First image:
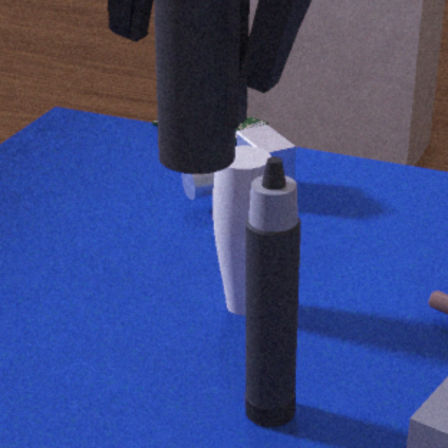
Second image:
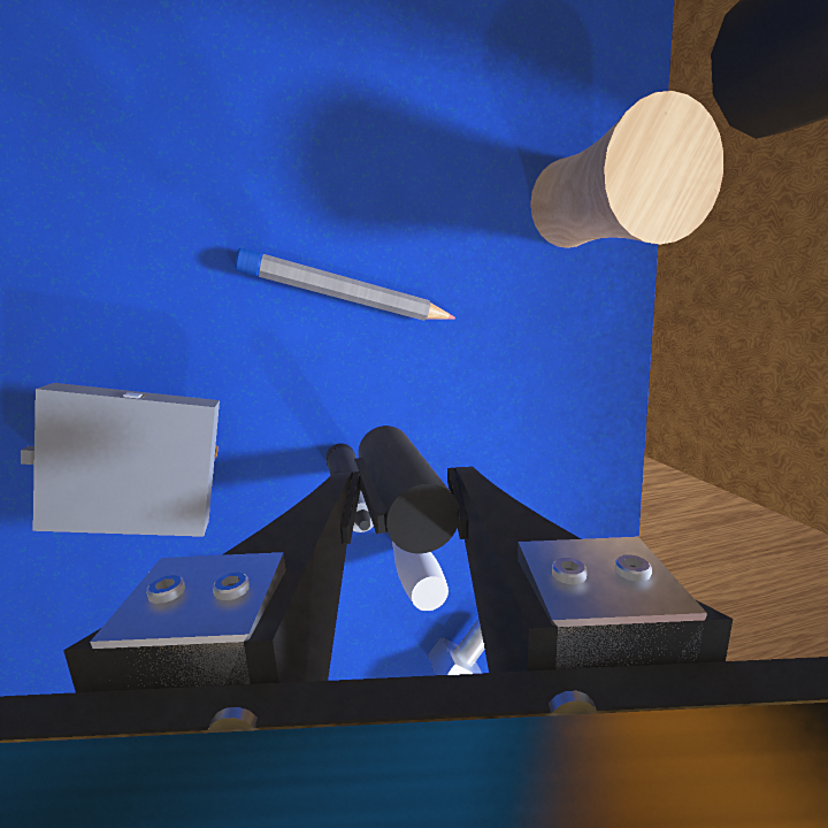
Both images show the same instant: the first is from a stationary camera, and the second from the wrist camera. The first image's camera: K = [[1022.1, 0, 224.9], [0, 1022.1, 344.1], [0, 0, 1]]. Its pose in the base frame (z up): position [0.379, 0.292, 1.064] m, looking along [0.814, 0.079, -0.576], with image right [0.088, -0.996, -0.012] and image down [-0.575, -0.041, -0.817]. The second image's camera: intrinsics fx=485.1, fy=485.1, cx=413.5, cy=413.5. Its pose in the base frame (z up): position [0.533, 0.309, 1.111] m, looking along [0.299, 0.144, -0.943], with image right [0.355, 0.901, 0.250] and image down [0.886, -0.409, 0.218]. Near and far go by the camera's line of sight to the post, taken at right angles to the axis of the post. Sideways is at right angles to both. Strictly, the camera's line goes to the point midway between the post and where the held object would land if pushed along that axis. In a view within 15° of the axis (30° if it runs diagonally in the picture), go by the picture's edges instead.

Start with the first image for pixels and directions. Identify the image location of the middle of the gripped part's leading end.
(196, 158)
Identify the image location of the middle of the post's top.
(274, 159)
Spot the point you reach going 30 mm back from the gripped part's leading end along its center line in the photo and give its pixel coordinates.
(196, 22)
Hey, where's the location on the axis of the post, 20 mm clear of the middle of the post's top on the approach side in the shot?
(275, 81)
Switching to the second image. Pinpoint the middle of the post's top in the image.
(364, 525)
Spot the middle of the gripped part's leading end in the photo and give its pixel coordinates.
(384, 451)
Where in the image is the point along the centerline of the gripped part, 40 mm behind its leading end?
(415, 504)
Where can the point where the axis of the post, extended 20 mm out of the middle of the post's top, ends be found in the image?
(374, 553)
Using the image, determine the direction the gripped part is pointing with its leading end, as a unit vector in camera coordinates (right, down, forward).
[-0.24, -0.24, 0.94]
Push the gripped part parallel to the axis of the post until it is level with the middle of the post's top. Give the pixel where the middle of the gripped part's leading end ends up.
(377, 440)
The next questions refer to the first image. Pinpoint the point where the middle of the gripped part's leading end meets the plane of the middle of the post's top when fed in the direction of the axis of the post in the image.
(198, 208)
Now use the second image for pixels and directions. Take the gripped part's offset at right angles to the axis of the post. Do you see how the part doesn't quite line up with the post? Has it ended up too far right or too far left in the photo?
It's ended up too far right.
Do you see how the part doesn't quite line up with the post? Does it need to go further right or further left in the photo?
It needs to go further left.
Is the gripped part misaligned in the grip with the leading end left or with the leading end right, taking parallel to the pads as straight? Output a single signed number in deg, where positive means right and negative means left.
-12
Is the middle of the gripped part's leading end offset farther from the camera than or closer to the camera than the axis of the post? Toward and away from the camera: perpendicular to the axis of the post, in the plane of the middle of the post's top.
closer
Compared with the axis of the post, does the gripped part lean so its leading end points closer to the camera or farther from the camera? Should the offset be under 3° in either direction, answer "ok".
ok
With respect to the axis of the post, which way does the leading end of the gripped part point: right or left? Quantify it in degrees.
right, 1°
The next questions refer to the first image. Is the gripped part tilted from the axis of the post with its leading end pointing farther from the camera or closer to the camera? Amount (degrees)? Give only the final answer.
closer, 1°
